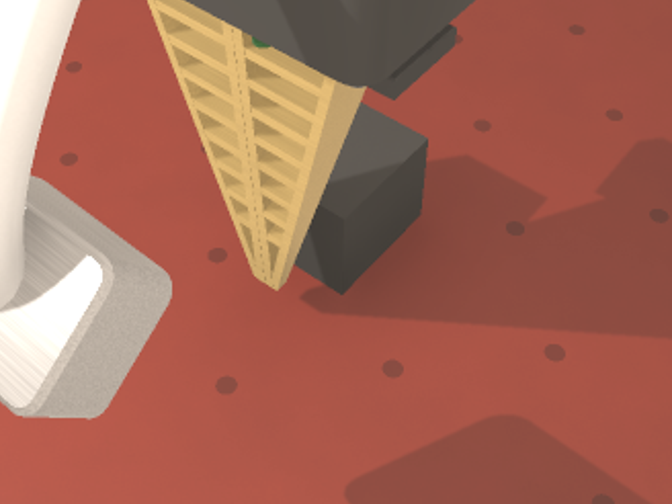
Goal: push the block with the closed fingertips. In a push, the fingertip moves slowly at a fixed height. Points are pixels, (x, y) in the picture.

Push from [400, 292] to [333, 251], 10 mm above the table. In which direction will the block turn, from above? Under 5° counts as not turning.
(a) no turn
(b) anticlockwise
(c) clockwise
c
